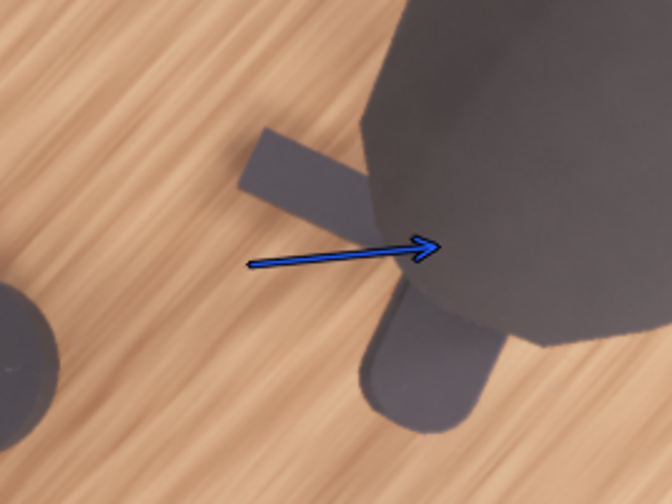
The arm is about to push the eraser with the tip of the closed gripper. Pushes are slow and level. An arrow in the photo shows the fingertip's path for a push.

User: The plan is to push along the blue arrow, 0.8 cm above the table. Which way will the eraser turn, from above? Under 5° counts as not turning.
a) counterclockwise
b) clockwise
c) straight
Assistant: a
